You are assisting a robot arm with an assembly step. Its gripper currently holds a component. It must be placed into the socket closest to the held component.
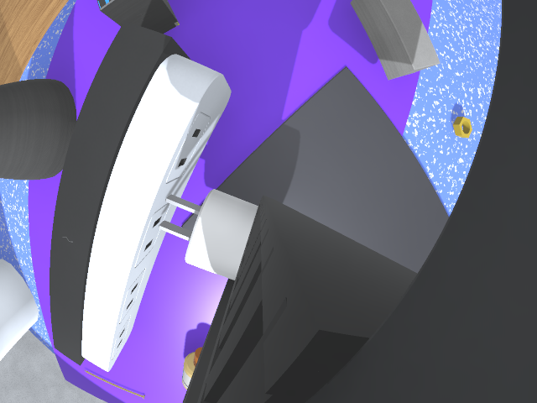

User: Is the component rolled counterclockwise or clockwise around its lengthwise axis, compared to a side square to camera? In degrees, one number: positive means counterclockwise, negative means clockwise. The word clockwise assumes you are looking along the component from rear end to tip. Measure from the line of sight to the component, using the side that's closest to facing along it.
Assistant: 26

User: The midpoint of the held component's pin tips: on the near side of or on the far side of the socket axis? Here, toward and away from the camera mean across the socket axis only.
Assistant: near side

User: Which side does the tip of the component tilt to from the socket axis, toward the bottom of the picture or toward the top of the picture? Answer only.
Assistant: down

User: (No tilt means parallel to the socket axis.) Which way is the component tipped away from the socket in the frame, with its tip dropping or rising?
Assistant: dropping

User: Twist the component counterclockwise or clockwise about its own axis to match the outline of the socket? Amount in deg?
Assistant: clockwise, 2°
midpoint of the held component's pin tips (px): (164, 211)
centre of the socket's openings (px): (152, 233)
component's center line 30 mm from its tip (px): (229, 236)
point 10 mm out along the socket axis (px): (172, 244)
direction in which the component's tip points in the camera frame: [-0.92, -0.36, -0.13]

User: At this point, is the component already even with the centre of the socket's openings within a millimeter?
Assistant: yes
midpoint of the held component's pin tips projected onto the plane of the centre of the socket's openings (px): (162, 210)
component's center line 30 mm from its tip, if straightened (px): (226, 243)
